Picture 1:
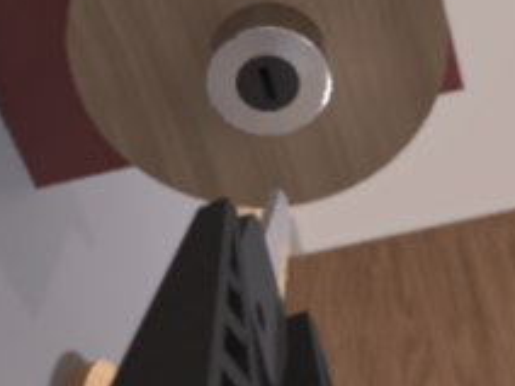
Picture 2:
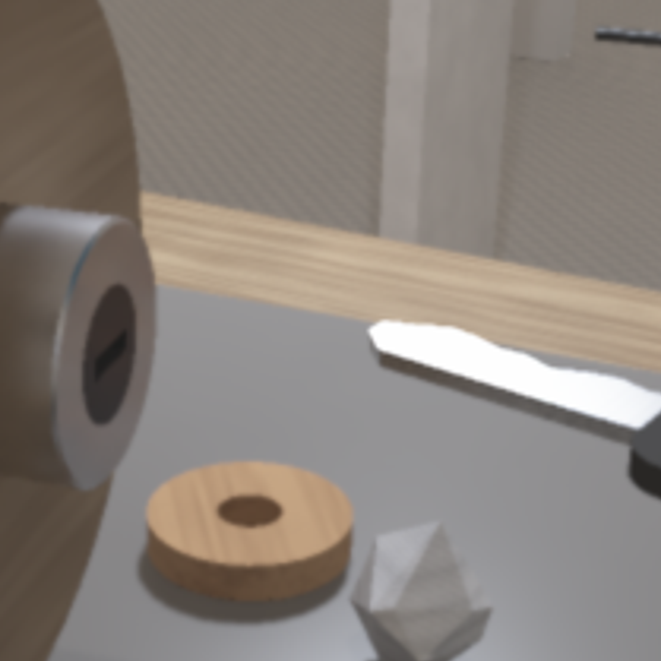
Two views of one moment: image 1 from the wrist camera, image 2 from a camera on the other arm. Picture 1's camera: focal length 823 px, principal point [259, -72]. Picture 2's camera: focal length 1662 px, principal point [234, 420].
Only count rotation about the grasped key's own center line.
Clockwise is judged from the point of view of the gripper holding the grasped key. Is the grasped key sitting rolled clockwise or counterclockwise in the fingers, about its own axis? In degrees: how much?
clockwise, 11.1°

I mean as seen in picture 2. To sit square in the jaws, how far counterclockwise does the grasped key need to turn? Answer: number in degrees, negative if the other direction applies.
11.1

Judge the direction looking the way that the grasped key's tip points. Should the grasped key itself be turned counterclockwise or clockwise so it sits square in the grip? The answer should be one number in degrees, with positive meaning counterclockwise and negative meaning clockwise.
11.1
